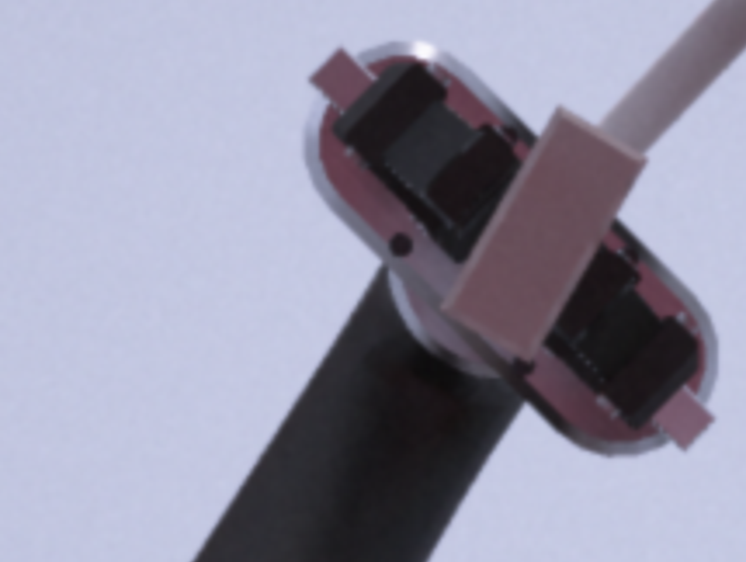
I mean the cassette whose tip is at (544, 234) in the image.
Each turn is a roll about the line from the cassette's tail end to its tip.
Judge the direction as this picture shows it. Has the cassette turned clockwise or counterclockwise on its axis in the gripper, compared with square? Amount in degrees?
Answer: 14° counterclockwise
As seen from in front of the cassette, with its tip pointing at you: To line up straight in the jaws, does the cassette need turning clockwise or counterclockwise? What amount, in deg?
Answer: 14° clockwise
